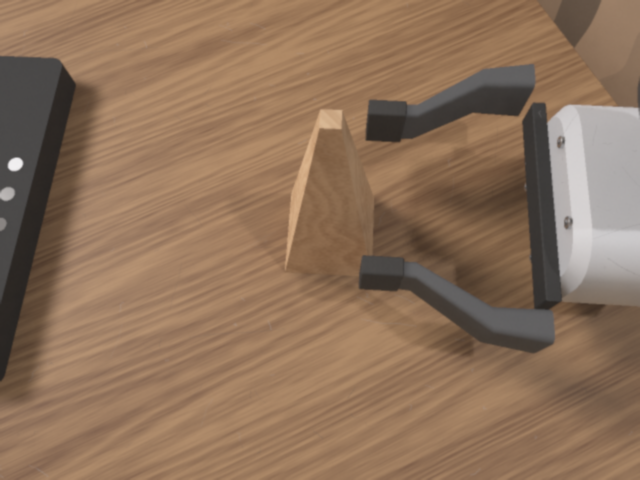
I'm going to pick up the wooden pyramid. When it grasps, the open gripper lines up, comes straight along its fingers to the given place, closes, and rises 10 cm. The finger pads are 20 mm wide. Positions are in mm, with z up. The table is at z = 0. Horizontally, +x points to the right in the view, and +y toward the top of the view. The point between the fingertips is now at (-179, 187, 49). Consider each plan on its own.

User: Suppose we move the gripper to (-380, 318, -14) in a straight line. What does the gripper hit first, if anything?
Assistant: The wooden pyramid

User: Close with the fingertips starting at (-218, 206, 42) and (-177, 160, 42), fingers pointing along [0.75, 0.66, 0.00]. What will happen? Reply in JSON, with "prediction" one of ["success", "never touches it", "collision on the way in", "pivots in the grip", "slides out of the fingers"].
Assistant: {"prediction": "slides out of the fingers"}

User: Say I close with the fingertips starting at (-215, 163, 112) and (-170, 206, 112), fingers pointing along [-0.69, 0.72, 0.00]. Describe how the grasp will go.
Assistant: It slips out of the fingers as they lift.

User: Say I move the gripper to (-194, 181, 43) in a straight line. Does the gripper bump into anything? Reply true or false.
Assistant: false
